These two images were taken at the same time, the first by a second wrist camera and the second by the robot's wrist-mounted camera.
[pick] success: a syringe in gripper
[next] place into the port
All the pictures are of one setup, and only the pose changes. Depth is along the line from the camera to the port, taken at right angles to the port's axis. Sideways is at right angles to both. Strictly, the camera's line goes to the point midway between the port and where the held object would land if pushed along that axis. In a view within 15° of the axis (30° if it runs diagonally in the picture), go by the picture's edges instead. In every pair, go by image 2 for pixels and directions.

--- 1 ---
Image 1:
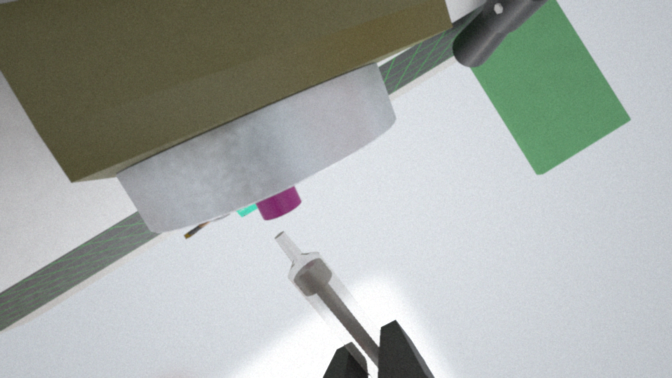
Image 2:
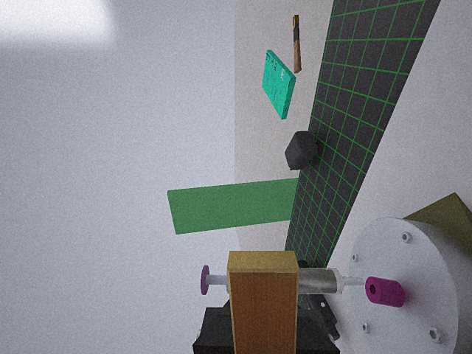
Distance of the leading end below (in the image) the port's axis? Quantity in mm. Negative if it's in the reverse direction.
-3

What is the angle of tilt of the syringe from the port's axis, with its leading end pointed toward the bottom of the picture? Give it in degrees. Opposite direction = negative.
-9

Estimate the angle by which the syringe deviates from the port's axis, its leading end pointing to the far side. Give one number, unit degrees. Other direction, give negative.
-8
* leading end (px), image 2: [362, 281]
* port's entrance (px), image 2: [372, 289]

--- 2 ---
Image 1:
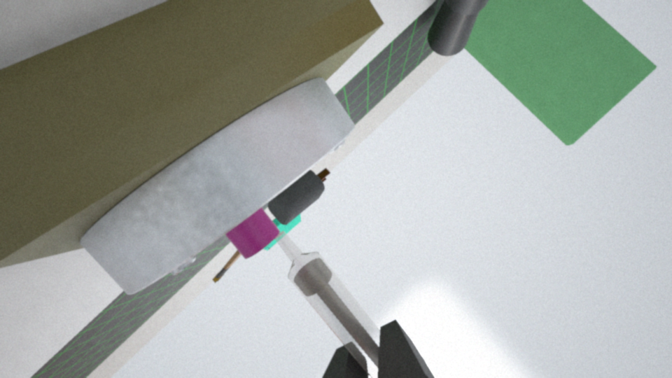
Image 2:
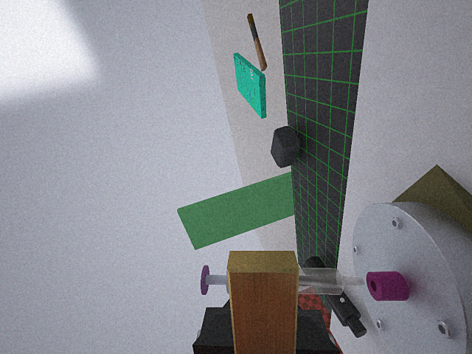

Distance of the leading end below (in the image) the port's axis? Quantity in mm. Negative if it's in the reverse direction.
-2

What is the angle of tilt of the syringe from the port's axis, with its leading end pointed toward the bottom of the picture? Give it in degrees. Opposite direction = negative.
2

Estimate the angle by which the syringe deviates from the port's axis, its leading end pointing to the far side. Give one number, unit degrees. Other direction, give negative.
-1
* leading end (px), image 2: [362, 281]
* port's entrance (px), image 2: [373, 285]

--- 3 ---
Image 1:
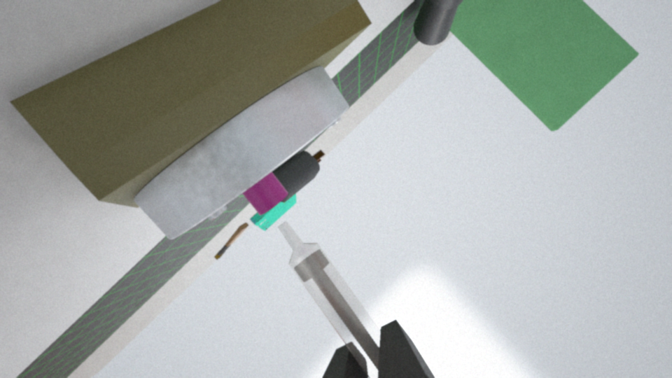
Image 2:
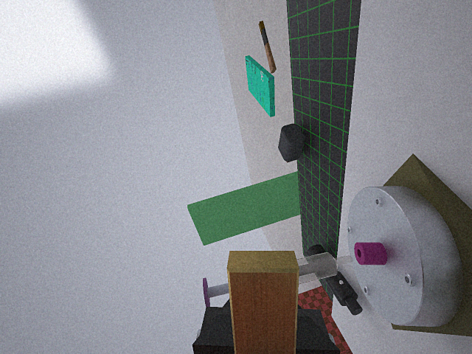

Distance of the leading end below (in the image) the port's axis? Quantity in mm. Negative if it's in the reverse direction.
3

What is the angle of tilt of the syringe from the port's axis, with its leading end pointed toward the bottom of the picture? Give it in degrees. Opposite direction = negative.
-12

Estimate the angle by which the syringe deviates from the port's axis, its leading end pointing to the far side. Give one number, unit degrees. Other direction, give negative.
9
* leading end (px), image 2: [350, 258]
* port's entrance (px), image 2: [359, 253]
